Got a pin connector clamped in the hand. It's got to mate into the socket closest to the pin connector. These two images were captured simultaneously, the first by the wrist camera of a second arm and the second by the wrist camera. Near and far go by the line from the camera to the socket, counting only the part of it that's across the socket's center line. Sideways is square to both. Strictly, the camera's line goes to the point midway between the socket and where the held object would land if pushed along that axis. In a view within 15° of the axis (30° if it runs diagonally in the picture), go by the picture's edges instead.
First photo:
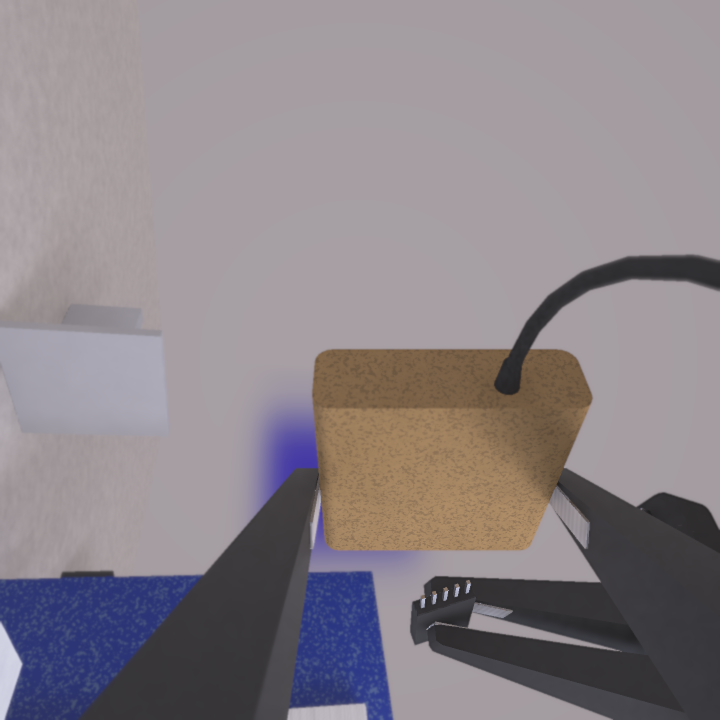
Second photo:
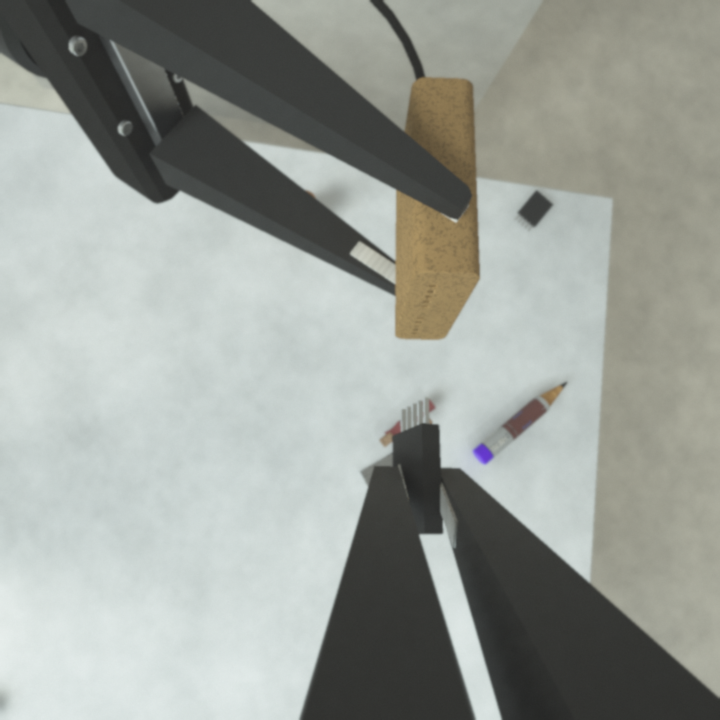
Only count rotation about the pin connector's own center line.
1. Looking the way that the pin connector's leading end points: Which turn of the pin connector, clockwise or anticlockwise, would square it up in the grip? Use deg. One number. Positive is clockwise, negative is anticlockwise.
-17
